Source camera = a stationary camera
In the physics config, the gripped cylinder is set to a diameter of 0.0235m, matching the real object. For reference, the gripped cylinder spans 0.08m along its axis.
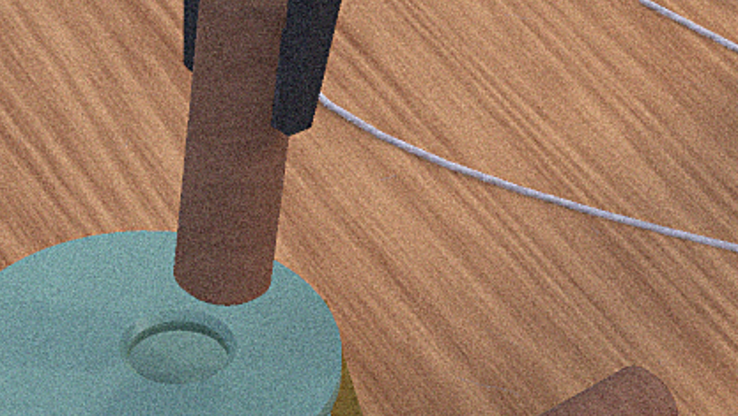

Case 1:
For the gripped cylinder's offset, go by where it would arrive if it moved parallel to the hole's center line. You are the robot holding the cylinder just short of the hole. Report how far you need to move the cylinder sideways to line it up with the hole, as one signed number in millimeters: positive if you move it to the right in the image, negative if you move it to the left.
-10.7 mm
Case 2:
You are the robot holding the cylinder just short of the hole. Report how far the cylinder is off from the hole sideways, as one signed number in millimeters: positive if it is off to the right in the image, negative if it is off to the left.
+10.7 mm
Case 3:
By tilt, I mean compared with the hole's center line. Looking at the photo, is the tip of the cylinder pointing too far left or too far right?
It's pointing too far left.
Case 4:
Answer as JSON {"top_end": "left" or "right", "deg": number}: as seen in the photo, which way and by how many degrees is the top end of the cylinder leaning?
{"top_end": "right", "deg": 6}
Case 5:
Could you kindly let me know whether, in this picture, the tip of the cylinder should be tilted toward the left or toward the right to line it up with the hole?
The tip should be tilted toward the right.
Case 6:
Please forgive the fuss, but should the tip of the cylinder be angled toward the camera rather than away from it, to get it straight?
No
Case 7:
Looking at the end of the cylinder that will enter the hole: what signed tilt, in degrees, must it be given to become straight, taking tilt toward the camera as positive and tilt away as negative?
-3°
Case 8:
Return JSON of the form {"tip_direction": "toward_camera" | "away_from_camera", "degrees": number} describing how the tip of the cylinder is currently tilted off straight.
{"tip_direction": "toward_camera", "degrees": 3}
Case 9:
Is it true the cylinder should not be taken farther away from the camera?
No
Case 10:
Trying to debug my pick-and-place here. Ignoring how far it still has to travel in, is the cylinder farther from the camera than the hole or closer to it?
Closer
